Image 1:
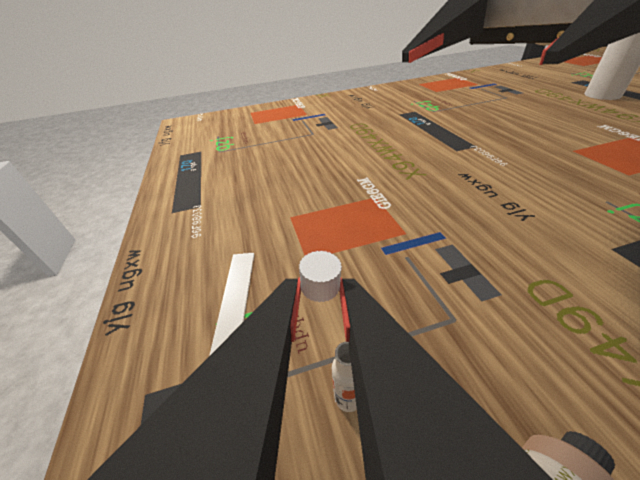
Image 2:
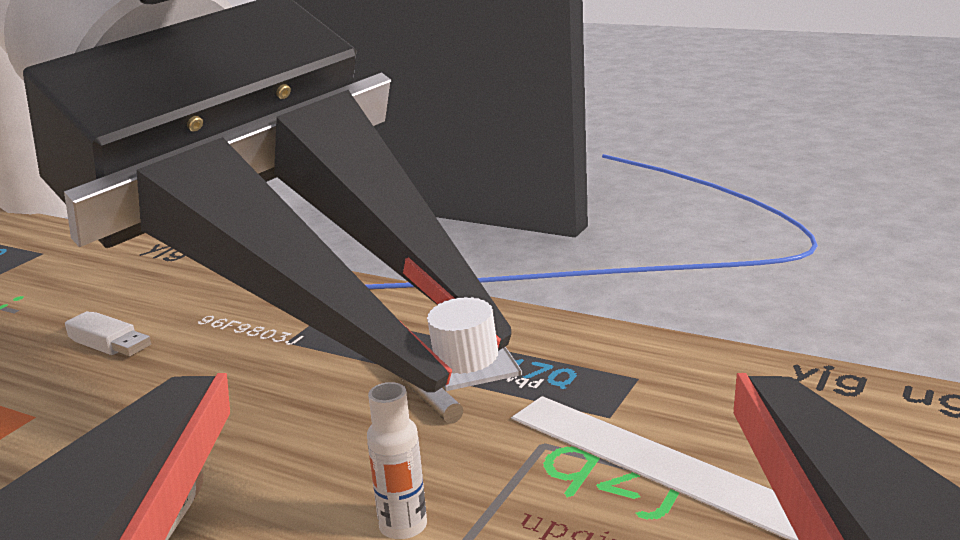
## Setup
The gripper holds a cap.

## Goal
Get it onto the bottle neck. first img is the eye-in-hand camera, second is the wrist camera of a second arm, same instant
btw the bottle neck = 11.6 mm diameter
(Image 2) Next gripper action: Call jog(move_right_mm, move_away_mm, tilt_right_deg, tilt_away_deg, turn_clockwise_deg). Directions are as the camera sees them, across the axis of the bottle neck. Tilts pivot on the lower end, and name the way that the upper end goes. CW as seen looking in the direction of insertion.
jog(-24.5, 12.8, 4, 2, 0)
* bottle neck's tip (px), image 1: (347, 353)
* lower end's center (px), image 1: (320, 286)
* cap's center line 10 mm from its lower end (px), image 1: (320, 271)
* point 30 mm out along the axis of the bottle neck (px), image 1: (347, 314)
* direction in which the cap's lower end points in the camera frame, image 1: [0.00, 0.73, 0.68]
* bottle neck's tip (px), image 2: (387, 391)
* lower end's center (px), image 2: (466, 355)
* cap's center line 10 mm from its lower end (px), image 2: (461, 326)
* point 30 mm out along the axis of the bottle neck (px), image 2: (376, 304)
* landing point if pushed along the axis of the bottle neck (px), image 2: (470, 405)
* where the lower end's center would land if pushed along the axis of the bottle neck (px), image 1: (322, 307)
